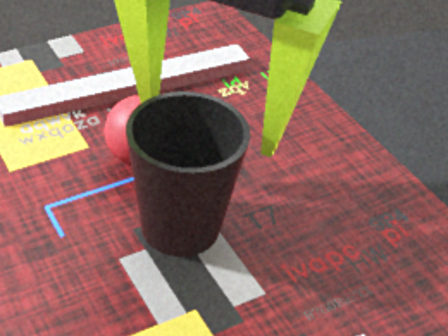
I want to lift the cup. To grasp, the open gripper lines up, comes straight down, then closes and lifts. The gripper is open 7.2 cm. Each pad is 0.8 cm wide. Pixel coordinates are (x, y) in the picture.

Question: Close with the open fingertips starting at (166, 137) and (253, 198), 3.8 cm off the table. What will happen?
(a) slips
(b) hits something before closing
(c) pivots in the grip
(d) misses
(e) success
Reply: e
